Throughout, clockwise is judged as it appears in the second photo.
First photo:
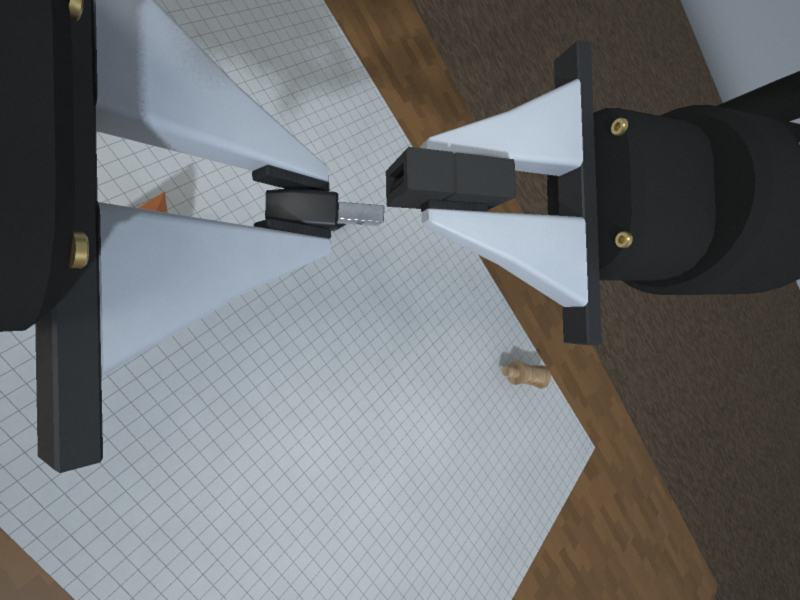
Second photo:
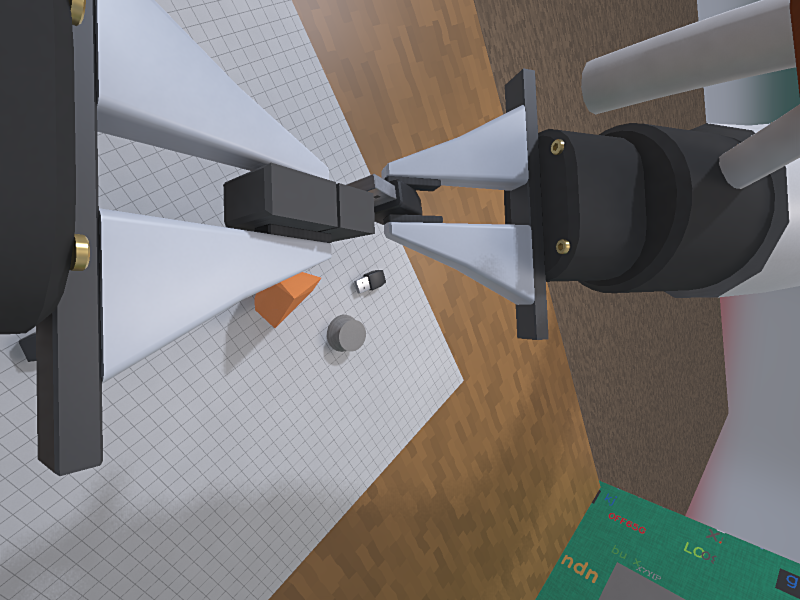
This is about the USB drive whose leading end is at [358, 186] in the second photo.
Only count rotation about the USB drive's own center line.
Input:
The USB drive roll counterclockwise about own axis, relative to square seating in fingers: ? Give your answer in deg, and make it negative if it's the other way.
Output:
7

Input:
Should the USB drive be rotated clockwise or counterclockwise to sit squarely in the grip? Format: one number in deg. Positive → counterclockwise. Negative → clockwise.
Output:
-7
